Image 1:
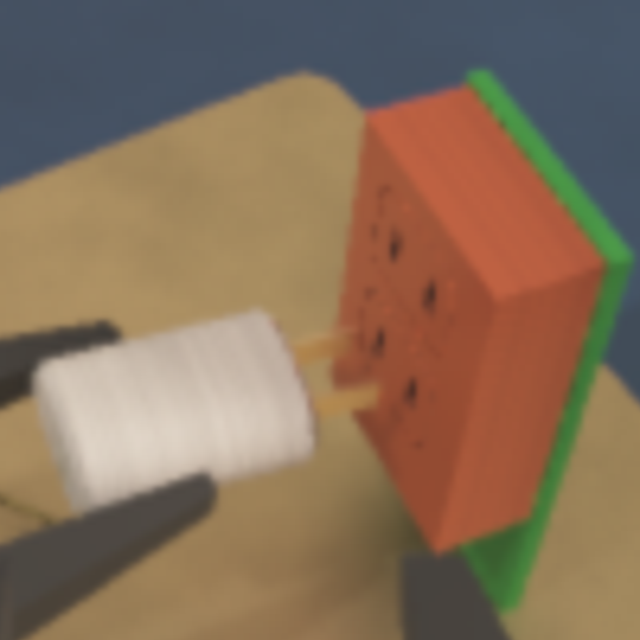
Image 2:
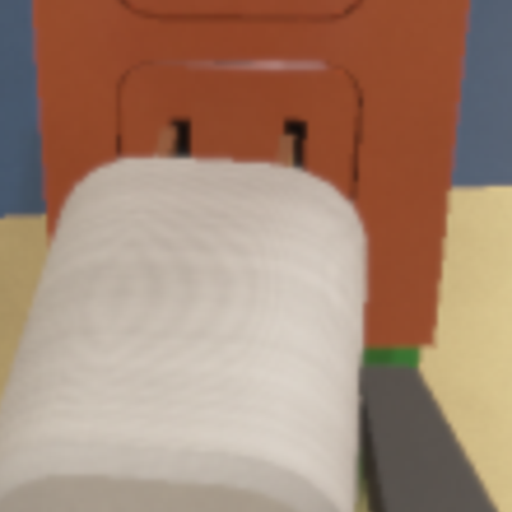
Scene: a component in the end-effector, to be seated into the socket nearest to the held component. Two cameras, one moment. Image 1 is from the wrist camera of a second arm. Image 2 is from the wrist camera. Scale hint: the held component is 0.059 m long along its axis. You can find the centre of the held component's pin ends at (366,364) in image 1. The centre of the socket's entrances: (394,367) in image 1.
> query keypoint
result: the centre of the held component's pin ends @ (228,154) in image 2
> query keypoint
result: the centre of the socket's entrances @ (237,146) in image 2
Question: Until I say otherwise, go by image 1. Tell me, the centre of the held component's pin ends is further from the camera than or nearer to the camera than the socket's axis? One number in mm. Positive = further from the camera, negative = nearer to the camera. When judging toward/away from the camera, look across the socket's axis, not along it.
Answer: -2

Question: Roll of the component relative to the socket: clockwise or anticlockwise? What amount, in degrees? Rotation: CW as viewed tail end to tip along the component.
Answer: 0°

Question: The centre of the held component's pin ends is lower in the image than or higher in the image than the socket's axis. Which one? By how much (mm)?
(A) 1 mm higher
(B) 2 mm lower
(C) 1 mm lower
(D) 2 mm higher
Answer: D

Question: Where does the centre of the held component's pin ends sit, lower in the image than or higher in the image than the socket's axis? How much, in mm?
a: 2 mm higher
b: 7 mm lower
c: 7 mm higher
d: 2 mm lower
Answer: a

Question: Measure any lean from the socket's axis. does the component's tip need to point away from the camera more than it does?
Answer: yes

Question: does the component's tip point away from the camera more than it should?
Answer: no
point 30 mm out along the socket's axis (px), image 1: (247,417)
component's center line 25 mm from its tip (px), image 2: (202,295)
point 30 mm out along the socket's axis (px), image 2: (233,313)
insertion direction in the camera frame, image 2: [0.03, -0.56, 0.82]
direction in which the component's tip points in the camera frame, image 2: [0.11, -0.56, 0.82]
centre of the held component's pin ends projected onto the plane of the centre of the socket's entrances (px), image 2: (228,126)
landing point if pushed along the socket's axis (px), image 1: (394,355)

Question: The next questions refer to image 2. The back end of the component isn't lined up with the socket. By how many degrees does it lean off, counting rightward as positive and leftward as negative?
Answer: -4°

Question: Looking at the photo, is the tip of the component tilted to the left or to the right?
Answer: To the right.
